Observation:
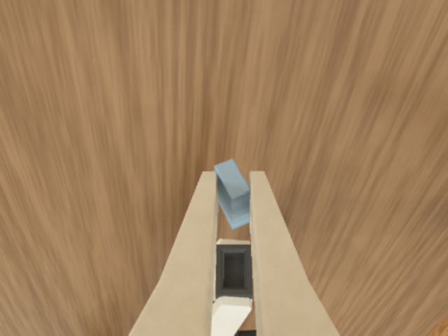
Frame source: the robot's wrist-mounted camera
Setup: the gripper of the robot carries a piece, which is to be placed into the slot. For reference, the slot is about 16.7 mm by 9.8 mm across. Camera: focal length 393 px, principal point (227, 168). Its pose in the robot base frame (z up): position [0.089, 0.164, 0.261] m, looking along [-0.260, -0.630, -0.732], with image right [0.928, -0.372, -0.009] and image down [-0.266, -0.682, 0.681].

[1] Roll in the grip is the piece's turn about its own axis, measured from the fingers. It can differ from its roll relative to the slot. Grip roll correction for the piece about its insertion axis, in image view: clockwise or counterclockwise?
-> clockwise
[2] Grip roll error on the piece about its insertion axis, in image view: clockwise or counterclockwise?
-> counterclockwise
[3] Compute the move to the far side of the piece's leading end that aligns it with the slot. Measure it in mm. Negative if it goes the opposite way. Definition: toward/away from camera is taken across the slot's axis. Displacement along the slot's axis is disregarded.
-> -6
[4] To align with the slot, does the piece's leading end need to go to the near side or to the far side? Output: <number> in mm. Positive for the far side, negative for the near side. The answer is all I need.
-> -6
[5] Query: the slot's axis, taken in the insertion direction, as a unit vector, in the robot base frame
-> [-0.35, -0.90, -0.25]
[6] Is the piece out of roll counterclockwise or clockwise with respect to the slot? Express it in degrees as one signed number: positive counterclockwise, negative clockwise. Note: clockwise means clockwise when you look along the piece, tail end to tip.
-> 25
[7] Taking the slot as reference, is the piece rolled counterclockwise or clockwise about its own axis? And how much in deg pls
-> 25 degrees counterclockwise
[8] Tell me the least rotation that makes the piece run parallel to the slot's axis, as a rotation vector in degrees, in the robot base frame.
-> [0, 0, -1]
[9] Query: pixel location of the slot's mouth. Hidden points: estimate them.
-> (233, 268)
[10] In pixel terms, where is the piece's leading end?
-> (233, 210)
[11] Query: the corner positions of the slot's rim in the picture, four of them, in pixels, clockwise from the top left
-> (223, 251), (243, 251), (244, 286), (223, 286)
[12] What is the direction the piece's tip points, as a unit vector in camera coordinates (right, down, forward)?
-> [0.02, 0.54, 0.84]
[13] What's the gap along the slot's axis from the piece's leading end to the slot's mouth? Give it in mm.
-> 49 mm
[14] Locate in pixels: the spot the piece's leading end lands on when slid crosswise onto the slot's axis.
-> (233, 224)
